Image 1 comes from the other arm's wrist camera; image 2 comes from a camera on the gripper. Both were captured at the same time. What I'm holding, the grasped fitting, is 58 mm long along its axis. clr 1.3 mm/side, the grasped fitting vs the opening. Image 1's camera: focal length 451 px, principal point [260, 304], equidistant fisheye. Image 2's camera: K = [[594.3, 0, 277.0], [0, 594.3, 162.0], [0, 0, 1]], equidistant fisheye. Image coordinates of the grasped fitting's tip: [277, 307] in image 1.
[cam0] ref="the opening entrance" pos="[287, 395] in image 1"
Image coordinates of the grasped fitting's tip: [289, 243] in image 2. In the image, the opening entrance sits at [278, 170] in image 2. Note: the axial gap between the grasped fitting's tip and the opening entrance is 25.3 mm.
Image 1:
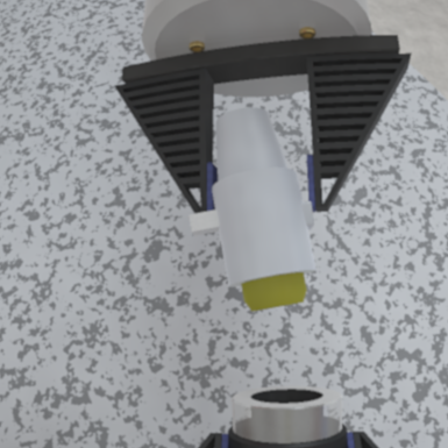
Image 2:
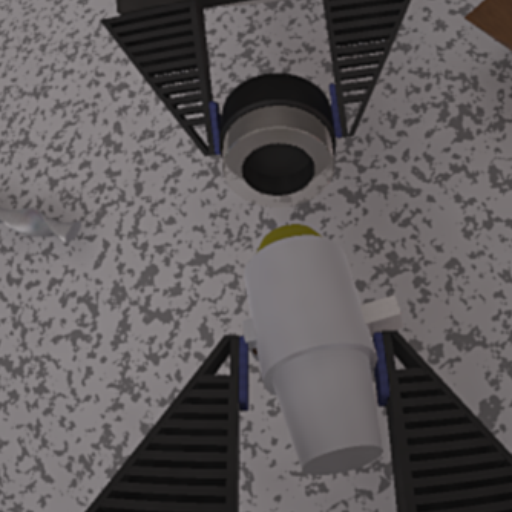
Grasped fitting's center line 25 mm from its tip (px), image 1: [261, 221]
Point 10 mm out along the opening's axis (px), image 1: [286, 360]
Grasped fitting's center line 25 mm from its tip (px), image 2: [309, 327]
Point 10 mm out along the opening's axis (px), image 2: [279, 196]
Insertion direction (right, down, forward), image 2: [-0.02, -0.69, 0.73]
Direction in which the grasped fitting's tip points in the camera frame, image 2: [-0.17, -0.67, 0.73]
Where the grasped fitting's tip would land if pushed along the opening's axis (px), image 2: [286, 173]
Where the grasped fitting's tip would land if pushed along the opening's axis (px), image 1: [279, 394]
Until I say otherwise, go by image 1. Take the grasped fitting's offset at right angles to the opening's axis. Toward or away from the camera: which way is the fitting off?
Away from the camera
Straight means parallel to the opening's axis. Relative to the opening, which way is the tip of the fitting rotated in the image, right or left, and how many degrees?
Right, 9 degrees
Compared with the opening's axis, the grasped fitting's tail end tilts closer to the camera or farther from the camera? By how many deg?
1 degree farther
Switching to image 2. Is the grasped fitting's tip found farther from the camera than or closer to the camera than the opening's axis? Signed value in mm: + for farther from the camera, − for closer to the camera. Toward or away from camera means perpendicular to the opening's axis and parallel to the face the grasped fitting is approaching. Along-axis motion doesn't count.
+1.3
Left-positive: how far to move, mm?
2.3 mm
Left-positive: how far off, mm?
-2.3 mm
